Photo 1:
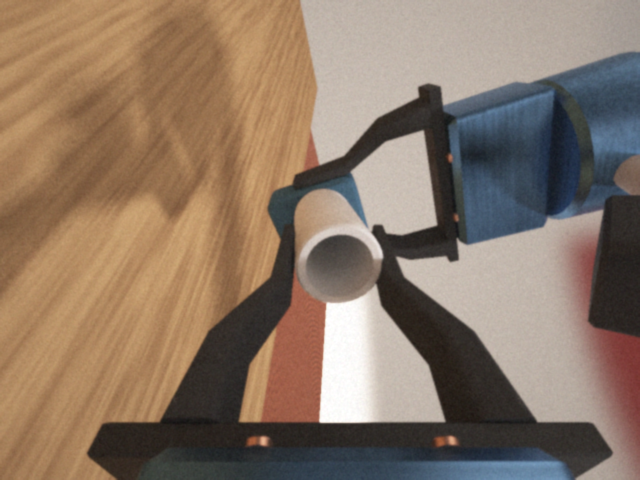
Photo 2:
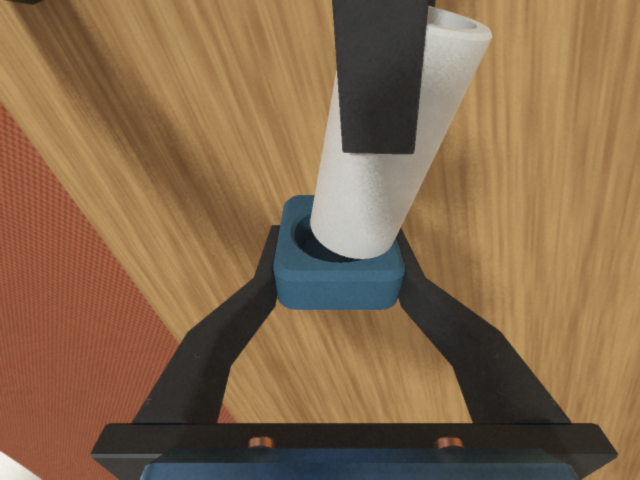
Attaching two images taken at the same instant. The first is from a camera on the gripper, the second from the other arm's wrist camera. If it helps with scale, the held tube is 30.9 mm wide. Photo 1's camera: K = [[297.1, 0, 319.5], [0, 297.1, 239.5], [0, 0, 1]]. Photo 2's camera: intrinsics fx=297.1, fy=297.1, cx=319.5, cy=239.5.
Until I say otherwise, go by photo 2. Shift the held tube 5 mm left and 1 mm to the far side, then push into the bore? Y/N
No. Tilt the held tube's tail end 9° left and 6° to the far side, pivoting on its tip. Then make that move, and guide it straight in.
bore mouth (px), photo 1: (323, 223)
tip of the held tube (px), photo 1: (323, 217)
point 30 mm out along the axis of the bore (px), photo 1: (324, 252)
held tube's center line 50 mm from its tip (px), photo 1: (335, 252)
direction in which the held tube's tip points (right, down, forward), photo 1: [-0.08, -0.34, 0.94]
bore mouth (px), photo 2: (337, 229)
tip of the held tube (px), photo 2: (352, 225)
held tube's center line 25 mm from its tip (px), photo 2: (371, 166)
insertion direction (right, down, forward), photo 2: [0.00, 0.77, 0.64]
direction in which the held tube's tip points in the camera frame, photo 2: [-0.15, 0.68, 0.71]
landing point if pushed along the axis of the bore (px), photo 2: (352, 232)
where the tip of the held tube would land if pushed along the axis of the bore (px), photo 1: (323, 214)
